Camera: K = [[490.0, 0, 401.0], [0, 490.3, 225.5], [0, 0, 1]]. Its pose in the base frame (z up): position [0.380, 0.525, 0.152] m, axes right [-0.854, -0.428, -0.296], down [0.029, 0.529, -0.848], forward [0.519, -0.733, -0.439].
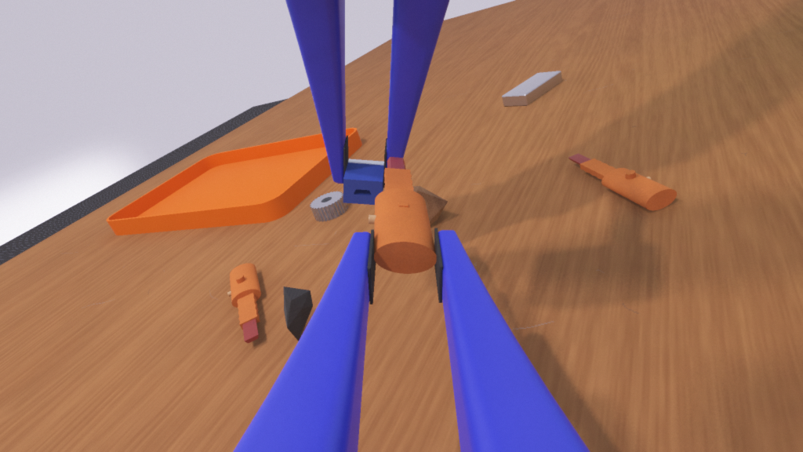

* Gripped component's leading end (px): (396, 159)
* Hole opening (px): (362, 192)
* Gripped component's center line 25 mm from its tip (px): (398, 179)
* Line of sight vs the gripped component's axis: 18.9°
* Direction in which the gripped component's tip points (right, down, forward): [-0.04, -0.45, 0.89]
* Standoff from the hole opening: 2.1 mm
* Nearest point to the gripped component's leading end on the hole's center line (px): (362, 194)
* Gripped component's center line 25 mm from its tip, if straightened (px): (394, 184)
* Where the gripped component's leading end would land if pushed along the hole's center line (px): (396, 157)
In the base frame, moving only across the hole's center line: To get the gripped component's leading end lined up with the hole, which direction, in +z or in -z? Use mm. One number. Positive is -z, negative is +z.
12.5
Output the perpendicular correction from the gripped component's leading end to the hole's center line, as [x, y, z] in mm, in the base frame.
[19.5, 7.8, -12.5]
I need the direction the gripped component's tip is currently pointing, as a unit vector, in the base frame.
[0.49, -0.87, 0.00]
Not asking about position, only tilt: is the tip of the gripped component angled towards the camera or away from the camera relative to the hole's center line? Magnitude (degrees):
5.5° away
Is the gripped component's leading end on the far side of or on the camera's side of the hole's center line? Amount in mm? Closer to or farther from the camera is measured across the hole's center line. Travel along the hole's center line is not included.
20.5 mm to the camera's side
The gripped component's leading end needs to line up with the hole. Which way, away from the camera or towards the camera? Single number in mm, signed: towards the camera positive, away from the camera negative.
-20.5
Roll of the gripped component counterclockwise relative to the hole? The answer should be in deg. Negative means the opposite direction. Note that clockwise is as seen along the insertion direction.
-1.9
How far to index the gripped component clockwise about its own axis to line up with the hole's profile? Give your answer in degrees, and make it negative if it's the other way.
-1.9
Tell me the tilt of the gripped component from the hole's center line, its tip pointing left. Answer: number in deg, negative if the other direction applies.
2.9
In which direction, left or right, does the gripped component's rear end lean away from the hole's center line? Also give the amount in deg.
2.9° right
